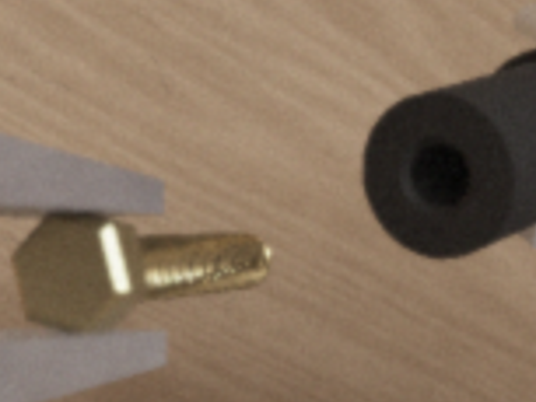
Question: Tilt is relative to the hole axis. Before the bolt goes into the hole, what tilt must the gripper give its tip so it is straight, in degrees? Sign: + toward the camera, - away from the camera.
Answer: +17°
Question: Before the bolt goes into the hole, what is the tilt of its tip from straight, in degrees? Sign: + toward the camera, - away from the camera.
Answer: -17°
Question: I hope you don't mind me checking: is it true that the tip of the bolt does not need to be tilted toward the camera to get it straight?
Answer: No
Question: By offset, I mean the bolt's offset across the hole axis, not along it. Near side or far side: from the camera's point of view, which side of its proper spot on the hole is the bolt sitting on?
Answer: Far side
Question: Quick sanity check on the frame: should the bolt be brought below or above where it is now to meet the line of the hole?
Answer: Above
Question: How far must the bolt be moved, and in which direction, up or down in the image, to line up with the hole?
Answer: 1.4 mm up
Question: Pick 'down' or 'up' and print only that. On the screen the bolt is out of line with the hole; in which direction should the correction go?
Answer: up
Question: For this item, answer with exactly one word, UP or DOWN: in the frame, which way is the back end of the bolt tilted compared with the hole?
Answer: UP
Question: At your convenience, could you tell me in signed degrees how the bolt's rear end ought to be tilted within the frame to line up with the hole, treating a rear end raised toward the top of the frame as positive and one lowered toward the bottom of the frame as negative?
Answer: -5°
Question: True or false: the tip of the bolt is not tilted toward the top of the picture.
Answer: True
